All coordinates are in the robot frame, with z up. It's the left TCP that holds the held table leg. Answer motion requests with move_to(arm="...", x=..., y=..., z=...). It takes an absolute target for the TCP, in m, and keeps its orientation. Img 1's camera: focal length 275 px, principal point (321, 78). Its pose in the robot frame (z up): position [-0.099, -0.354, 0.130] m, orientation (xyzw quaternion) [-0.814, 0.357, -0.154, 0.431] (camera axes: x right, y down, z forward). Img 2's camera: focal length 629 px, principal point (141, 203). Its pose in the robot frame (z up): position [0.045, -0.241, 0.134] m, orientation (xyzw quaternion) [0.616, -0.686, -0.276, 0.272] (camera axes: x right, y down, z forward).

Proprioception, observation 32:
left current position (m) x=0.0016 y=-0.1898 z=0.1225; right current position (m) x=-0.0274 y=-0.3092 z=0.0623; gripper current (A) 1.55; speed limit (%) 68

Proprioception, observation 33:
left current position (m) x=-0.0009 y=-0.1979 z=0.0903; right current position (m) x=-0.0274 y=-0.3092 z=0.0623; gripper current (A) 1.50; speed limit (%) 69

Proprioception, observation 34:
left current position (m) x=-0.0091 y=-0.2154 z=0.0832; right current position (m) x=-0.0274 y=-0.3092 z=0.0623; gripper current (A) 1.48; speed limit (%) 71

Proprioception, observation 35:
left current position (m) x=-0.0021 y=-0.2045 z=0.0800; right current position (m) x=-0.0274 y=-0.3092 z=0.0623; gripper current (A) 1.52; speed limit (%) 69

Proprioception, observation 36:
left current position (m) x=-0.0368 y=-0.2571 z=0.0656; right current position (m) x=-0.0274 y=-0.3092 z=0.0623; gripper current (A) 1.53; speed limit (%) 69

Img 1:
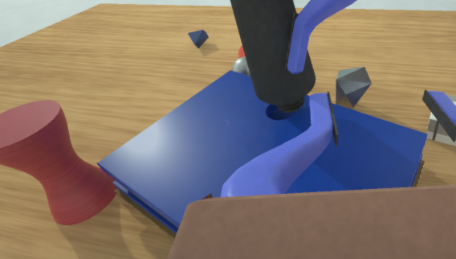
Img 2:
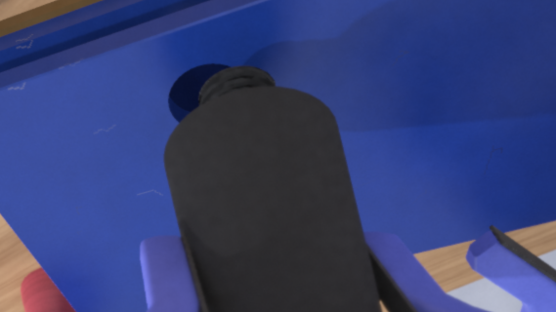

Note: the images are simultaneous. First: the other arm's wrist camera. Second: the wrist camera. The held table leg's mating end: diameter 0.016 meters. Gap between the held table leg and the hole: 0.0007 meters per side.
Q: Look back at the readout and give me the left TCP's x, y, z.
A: x=-0.0368 y=-0.2571 z=0.0656
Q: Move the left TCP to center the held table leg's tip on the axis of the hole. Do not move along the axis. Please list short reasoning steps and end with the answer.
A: Now at x=-0.0368 y=-0.2571 z=0.0656
Move by x=-0.0042 y=0.0050 z=0.0000
x: -0.0368 - 0.0042 = -0.0410
y: -0.2571 + 0.0050 = -0.2521
z: 0.0656 + 0.0000 = 0.0656
Answer: move_to(arm="left", x=-0.0410, y=-0.2521, z=0.0656)
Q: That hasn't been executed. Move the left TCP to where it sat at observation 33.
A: move_to(arm="left", x=-0.0009, y=-0.1979, z=0.0903)
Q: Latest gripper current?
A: 1.53 A
